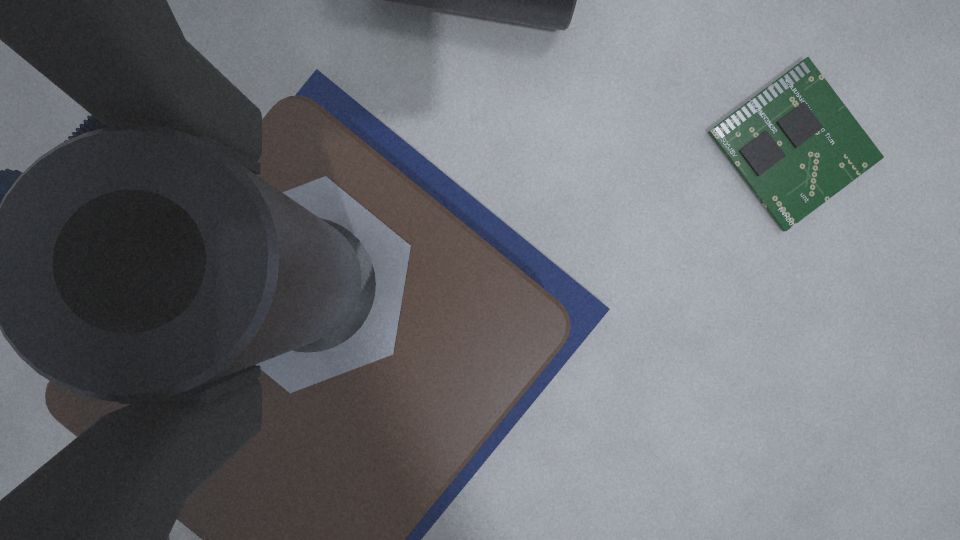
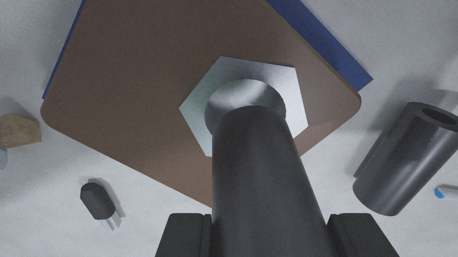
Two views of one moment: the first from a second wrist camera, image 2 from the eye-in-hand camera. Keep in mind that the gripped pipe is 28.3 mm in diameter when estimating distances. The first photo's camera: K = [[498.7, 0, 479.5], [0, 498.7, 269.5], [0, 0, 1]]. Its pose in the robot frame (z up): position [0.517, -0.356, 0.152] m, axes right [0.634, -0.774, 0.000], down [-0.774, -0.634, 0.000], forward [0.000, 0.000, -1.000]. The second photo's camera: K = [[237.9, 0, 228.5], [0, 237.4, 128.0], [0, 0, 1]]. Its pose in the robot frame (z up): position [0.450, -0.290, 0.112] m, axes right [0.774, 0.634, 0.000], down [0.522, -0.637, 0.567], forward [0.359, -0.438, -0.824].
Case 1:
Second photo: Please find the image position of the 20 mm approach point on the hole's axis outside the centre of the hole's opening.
[248, 148]

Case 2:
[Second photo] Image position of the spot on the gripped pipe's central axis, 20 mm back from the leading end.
[258, 180]

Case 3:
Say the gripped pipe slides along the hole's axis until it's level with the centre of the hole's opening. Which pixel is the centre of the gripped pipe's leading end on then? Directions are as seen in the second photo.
[248, 120]

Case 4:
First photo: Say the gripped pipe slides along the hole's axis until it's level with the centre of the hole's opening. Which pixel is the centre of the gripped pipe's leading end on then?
[313, 279]

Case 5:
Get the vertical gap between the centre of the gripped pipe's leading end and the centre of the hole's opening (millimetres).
11.5

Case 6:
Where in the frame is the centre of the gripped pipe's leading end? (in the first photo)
[296, 279]

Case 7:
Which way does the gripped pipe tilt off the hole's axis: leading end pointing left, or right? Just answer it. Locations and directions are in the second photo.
Left

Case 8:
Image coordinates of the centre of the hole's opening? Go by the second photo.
[245, 117]

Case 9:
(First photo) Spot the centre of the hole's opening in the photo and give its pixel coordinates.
[307, 284]

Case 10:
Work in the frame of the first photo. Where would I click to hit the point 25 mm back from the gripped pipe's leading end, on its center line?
[256, 275]

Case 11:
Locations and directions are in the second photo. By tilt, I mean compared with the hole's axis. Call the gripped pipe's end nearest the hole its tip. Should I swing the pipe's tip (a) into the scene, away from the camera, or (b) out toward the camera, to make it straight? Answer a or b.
a

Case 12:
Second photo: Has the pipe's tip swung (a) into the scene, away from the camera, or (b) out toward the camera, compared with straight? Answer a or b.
b

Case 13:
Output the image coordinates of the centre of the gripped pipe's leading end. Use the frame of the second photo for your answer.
[250, 136]

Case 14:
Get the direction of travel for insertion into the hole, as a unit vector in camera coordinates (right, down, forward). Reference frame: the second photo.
[0.00, -0.57, 0.82]

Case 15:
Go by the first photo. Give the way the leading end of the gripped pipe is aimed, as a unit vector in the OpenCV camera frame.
[-0.09, 0.05, 0.99]

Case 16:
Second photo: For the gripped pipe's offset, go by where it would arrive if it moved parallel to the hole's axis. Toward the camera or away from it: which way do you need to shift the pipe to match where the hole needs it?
Toward

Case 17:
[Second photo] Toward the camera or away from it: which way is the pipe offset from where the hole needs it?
Away

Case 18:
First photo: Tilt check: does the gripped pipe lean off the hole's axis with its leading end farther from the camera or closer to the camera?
Farther

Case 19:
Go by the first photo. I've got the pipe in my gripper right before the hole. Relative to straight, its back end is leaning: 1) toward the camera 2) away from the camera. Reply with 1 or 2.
1
